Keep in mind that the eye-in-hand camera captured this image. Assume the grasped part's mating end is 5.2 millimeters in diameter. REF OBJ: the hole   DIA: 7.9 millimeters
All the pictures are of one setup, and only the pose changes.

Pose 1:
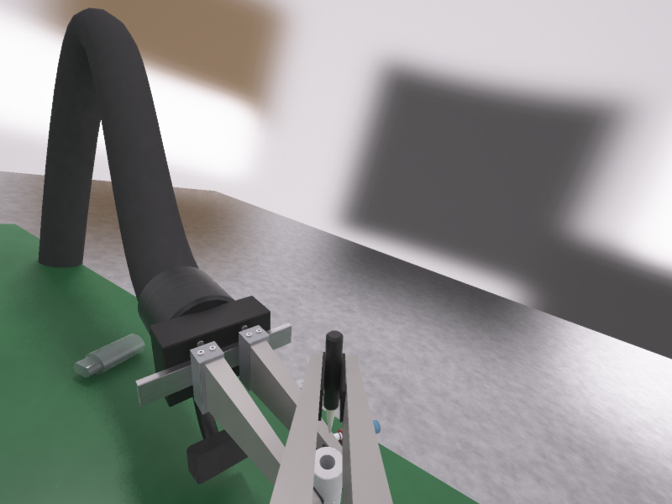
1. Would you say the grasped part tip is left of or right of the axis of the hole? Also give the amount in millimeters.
left, 0.2 mm
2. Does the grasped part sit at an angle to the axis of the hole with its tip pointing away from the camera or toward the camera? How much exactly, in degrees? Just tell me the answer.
away, 3 degrees
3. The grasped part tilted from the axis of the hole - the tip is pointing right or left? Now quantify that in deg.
right, 2 degrees
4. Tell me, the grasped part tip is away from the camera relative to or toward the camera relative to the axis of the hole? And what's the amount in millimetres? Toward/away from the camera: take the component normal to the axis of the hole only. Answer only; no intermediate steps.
toward, 1.6 mm
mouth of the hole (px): (327, 461)
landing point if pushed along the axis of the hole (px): (326, 464)
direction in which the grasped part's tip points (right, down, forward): [-0.04, 0.92, 0.38]

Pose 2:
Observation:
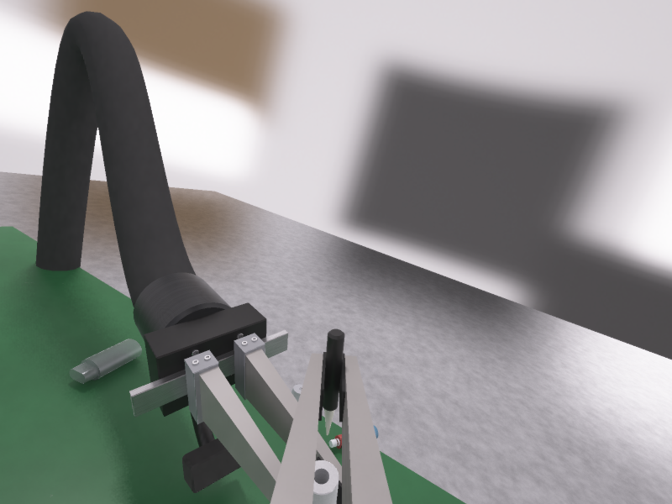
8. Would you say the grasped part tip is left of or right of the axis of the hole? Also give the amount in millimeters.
right, 1.1 mm
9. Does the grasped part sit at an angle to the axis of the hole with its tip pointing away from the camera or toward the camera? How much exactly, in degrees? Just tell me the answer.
0 degrees
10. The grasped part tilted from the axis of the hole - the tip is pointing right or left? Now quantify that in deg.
0 degrees
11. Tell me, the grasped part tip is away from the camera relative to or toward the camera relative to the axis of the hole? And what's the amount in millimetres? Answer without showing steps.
away, 0.7 mm
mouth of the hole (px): (321, 476)
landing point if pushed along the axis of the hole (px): (323, 475)
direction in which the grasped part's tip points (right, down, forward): [-0.08, 0.94, 0.34]

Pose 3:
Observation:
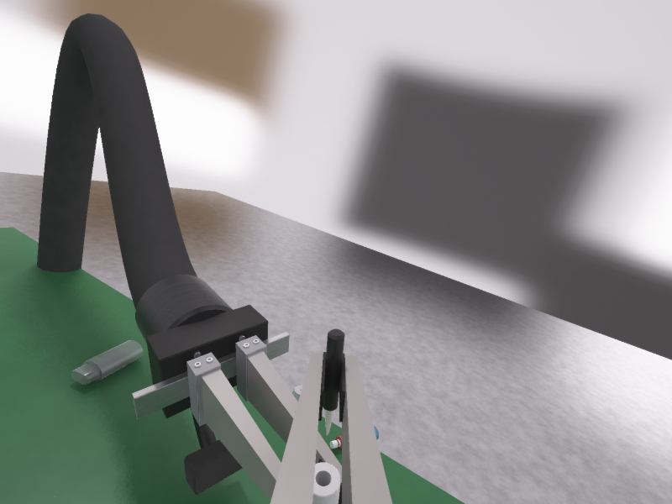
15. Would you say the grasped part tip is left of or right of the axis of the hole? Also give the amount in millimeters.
0.0 mm
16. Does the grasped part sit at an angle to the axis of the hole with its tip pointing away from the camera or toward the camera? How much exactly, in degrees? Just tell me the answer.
0 degrees
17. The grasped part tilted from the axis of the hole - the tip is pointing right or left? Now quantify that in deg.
0 degrees
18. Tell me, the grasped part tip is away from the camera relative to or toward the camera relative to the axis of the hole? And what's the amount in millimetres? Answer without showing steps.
0.0 mm
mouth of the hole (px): (323, 478)
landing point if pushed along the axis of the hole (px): (323, 478)
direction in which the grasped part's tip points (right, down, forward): [-0.08, 0.94, 0.34]

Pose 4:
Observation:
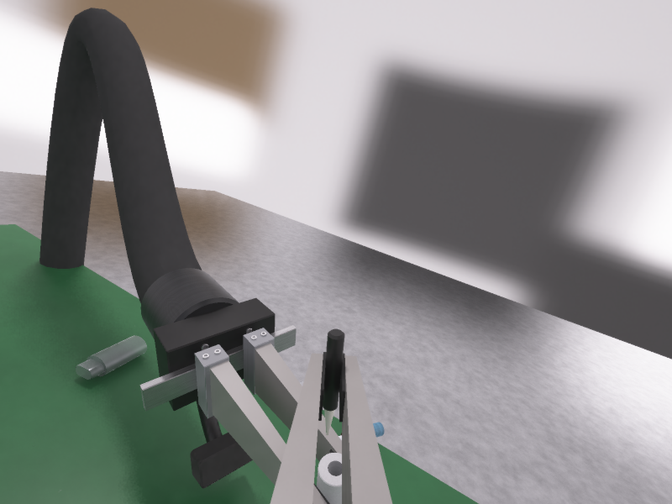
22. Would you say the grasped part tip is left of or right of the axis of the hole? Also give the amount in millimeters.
left, 5.6 mm
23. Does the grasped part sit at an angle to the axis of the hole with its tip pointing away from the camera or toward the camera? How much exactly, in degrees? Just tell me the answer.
0 degrees
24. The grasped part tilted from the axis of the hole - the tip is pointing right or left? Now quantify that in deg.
0 degrees
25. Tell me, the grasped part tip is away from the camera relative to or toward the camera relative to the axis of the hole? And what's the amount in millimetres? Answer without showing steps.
toward, 0.8 mm
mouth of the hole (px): (335, 468)
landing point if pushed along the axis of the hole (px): (324, 468)
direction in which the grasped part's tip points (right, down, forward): [-0.08, 0.94, 0.34]

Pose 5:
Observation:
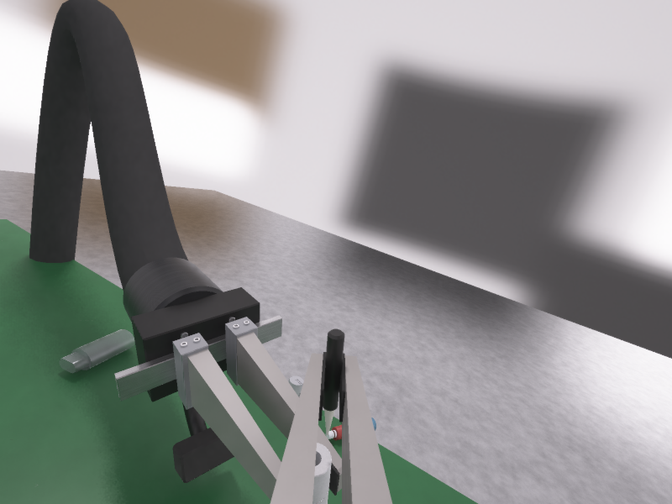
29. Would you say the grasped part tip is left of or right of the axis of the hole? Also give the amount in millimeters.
right, 5.8 mm
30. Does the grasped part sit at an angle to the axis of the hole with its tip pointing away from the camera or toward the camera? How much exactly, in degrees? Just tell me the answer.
0 degrees
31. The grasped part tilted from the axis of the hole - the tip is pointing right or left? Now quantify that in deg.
0 degrees
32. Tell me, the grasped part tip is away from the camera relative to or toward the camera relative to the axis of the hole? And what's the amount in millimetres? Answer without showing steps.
away, 4.2 mm
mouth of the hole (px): (313, 458)
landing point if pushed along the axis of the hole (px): (325, 451)
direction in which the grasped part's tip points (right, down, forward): [-0.08, 0.94, 0.34]

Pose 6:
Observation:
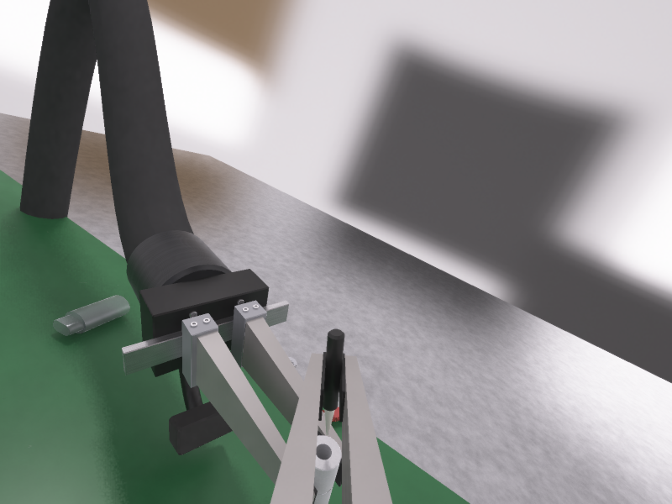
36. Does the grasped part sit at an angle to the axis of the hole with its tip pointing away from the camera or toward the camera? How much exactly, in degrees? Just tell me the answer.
toward, 2 degrees
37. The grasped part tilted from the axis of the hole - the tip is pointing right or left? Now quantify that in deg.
right, 7 degrees
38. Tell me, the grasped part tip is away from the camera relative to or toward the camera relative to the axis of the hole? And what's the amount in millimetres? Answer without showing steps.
away, 1.6 mm
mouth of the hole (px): (323, 451)
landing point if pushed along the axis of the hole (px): (323, 448)
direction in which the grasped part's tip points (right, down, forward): [-0.08, 0.94, 0.34]

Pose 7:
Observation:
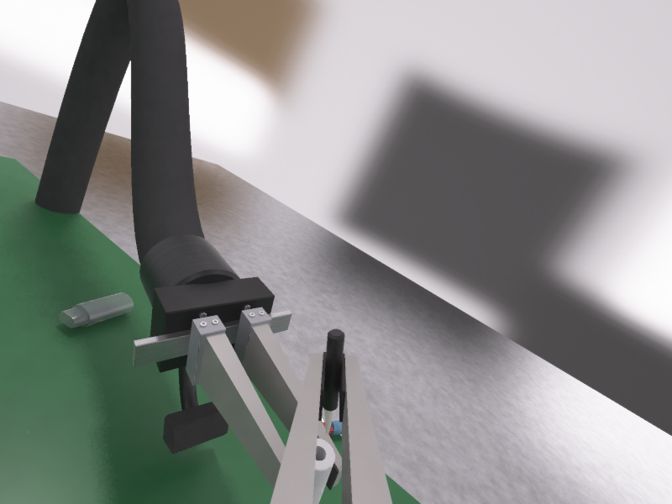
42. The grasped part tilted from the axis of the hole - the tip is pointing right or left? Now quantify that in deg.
right, 10 degrees
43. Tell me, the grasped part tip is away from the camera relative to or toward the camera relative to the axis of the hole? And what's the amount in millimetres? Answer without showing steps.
toward, 5.2 mm
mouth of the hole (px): (318, 453)
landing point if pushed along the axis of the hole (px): (317, 463)
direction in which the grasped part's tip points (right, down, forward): [-0.08, 0.94, 0.34]

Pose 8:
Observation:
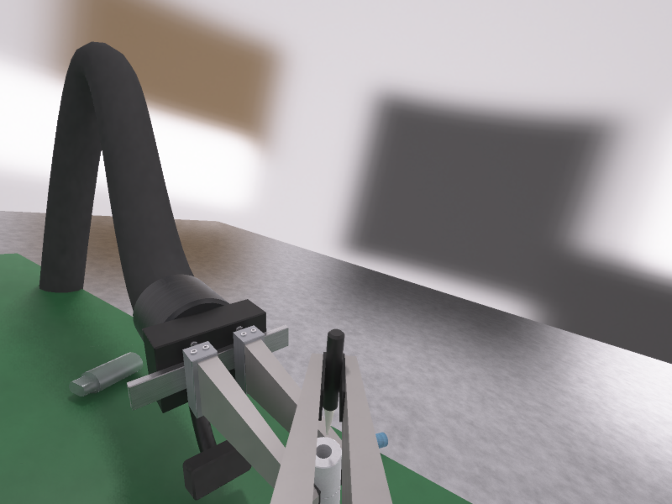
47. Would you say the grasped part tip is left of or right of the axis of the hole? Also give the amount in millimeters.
right, 1.6 mm
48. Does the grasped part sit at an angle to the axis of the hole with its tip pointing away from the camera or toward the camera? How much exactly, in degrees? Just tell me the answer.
away, 4 degrees
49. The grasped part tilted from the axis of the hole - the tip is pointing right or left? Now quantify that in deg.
left, 3 degrees
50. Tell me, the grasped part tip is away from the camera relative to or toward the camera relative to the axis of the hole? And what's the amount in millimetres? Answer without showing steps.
away, 0.7 mm
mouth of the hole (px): (323, 451)
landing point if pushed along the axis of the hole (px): (326, 449)
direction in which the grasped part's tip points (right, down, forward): [-0.08, 0.94, 0.34]
